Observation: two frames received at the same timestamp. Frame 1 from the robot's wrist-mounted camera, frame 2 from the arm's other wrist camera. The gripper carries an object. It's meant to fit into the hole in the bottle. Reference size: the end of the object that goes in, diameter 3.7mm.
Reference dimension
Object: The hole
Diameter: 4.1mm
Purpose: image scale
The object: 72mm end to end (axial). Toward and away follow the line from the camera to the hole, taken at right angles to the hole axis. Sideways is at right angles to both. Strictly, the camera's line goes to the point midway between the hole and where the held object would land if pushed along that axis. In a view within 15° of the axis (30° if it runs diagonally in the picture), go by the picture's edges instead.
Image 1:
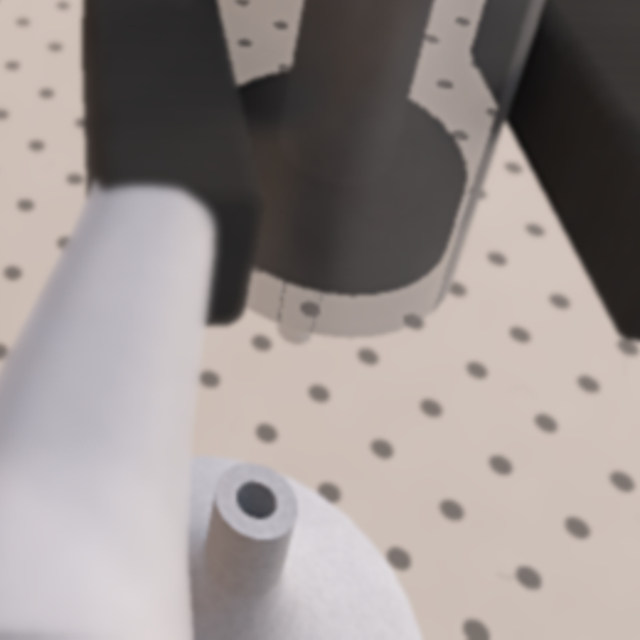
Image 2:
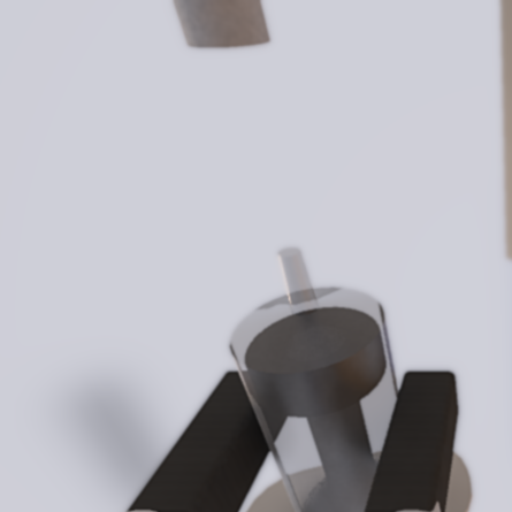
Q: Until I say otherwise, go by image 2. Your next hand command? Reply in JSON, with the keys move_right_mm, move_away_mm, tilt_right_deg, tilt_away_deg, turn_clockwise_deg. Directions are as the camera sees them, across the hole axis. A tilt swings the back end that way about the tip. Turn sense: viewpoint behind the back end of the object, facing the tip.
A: {"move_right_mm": 0.0, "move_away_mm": 0.0, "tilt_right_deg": 0, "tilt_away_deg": 0, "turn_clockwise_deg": 0}
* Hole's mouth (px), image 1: (256, 500)
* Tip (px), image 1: (293, 331)
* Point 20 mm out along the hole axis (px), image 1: (285, 371)
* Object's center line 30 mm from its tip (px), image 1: (353, 61)
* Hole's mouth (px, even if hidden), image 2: (230, 42)
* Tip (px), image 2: (289, 251)
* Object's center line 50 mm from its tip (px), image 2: (355, 485)
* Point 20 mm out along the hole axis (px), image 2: (278, 214)
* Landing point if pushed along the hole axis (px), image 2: (230, 42)
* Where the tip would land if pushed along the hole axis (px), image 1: (256, 500)
